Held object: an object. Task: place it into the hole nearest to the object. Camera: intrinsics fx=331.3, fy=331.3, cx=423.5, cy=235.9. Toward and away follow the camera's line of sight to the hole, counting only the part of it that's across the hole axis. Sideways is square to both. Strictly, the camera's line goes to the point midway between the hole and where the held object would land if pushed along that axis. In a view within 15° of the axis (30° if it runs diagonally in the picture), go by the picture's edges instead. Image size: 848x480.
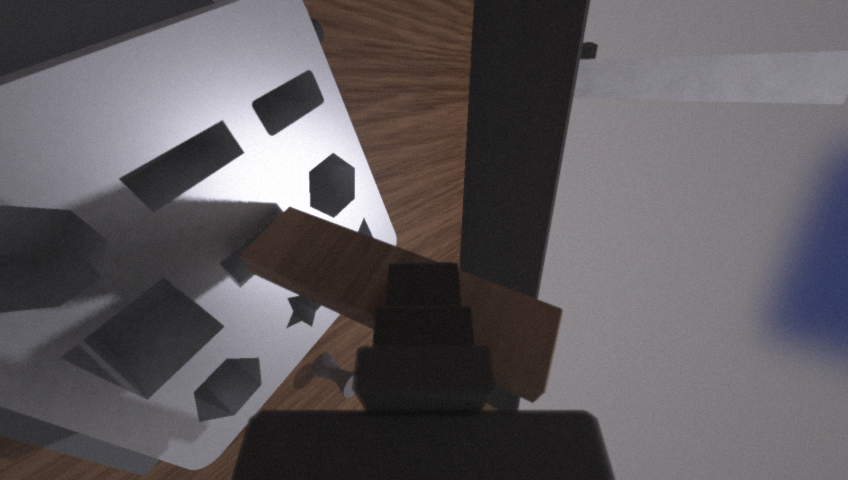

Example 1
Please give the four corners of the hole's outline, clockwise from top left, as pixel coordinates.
(220, 264), (278, 216), (292, 237), (240, 284)
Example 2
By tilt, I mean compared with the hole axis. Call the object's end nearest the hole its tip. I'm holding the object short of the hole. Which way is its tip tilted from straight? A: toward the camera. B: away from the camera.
A
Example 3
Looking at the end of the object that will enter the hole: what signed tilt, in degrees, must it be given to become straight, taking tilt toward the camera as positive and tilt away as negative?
-17°
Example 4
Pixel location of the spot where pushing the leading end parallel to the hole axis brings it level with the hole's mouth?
(264, 236)
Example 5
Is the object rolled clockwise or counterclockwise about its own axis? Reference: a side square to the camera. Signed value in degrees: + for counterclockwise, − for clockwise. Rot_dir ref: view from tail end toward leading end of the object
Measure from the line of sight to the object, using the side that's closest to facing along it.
-26
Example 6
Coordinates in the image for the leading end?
(270, 238)
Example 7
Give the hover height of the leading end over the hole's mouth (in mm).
4.3
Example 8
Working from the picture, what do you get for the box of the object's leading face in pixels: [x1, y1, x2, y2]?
[240, 207, 295, 271]
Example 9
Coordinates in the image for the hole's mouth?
(259, 250)
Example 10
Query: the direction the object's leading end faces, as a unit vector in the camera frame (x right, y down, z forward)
[-0.91, -0.33, 0.26]
